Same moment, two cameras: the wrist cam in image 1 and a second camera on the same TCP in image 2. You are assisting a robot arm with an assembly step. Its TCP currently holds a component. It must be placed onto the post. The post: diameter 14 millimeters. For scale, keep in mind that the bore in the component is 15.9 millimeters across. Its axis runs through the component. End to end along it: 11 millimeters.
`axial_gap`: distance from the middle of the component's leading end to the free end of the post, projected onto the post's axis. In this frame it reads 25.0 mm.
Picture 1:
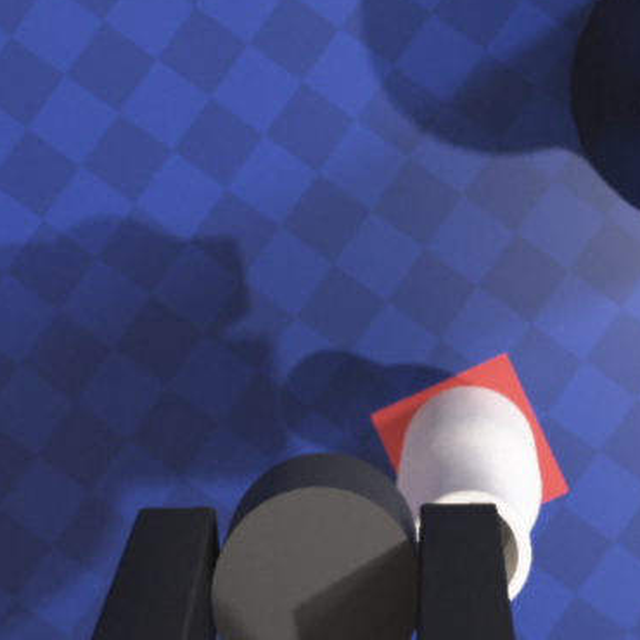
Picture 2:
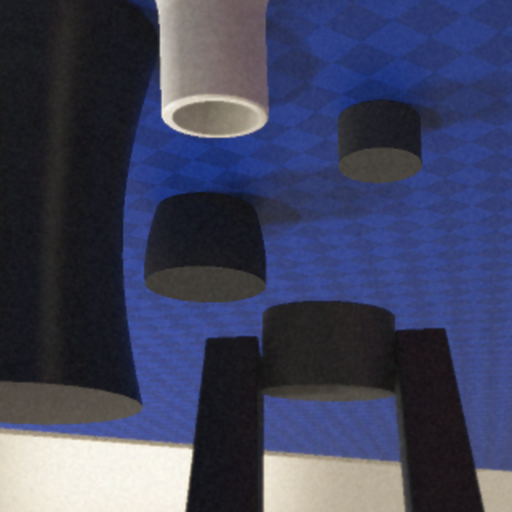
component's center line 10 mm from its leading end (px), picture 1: [317, 589]
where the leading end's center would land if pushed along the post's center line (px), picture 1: [345, 471]
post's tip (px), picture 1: [468, 554]
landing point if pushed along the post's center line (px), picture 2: [321, 141]
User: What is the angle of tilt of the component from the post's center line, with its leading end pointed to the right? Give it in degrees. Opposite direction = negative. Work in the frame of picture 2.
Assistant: 4
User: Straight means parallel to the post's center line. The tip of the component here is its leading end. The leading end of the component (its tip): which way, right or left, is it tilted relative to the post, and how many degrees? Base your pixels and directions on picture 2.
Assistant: Right, 4°
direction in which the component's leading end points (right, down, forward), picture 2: [0.01, -0.99, 0.13]
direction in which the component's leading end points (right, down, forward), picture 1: [-0.04, 0.06, 1.00]
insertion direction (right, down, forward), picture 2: [-0.05, -0.99, 0.13]
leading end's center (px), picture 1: [322, 549]
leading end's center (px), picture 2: [329, 314]
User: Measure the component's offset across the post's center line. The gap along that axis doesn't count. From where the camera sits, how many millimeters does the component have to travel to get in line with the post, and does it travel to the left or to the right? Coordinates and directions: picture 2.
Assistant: 14.2 mm, to the left
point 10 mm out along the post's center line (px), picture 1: [468, 588]
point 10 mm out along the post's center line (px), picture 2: [218, 191]
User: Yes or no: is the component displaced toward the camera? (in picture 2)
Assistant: No
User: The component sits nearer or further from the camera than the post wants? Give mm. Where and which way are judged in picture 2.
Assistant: Further, 8.7 mm.
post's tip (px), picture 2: [215, 118]
